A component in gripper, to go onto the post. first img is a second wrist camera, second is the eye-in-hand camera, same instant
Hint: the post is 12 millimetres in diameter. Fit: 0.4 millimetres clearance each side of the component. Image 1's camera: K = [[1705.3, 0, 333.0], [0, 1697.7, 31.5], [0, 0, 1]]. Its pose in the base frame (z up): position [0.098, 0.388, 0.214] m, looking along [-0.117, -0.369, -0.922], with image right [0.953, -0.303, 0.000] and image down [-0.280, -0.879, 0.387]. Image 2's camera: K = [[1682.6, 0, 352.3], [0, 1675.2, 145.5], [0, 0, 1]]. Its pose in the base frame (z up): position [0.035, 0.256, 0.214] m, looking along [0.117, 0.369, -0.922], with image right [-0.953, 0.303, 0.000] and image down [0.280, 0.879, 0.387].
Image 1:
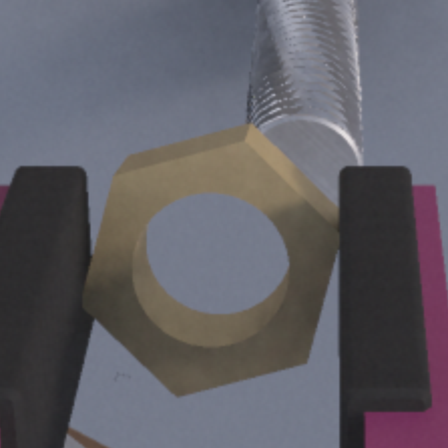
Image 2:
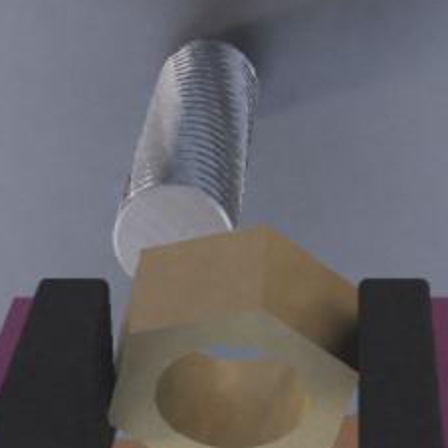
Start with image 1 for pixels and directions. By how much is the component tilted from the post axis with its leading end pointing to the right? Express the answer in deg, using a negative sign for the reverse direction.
2
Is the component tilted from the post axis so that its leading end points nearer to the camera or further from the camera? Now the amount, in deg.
further, 17 degrees
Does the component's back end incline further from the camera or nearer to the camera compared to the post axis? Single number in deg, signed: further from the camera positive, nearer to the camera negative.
-17
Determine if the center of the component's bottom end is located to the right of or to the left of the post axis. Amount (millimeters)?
left, 7 mm
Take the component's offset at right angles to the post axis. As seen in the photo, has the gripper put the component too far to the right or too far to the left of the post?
It has put it too far to the left.
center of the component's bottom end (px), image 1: (219, 242)
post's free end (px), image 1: (301, 171)
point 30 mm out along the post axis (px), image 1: (295, 347)
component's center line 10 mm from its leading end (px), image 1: (210, 269)
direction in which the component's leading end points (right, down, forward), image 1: [0.00, -0.10, 1.00]
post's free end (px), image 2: (173, 242)
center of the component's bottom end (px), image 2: (237, 311)
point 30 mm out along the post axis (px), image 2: (136, 409)
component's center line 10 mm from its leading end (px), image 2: (232, 397)
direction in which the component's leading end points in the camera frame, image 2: [0.00, -0.64, 0.77]
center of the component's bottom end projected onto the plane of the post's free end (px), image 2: (246, 242)
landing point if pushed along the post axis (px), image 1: (228, 170)
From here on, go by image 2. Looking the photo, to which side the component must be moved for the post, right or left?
Left
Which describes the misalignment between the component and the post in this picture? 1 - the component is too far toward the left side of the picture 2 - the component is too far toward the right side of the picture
2
